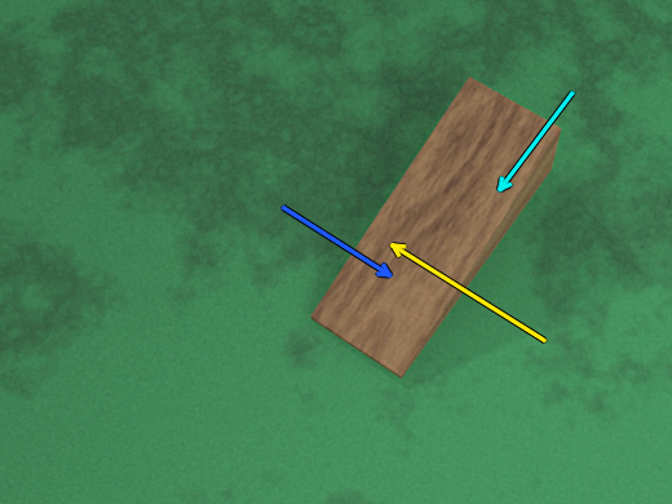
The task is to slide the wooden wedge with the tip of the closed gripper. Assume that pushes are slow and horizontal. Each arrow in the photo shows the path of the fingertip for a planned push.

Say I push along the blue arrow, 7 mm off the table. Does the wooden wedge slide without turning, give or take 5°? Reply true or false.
false
